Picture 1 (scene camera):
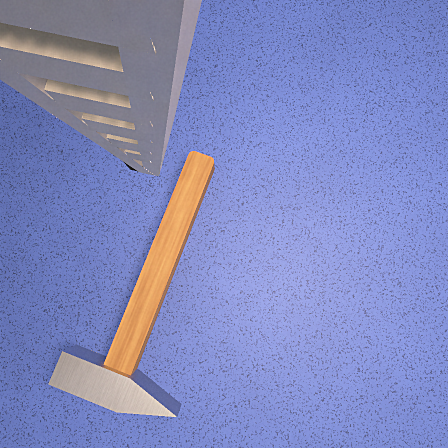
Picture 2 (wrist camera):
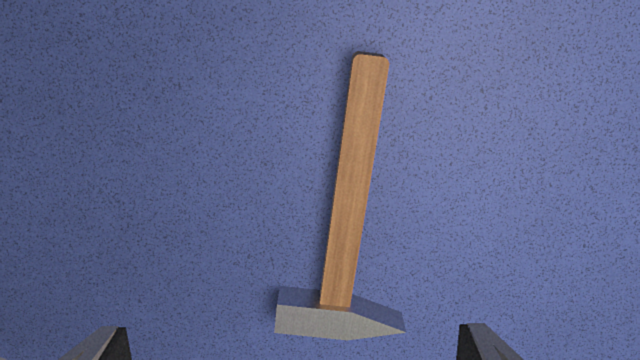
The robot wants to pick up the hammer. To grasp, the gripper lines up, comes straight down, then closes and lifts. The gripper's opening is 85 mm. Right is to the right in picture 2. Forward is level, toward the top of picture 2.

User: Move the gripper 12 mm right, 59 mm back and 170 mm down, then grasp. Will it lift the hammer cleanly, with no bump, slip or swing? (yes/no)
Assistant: yes

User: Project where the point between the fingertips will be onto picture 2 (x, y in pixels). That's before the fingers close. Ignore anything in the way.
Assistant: (330, 242)

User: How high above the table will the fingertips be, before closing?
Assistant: 5 mm

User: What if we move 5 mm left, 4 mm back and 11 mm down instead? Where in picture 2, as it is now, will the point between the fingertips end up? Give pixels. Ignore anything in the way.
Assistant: (277, 329)

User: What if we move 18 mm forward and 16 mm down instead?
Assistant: (295, 253)

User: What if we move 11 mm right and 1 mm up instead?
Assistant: (334, 349)

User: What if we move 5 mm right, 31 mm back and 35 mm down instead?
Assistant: (315, 352)

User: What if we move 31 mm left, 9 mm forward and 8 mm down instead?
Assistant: (178, 297)
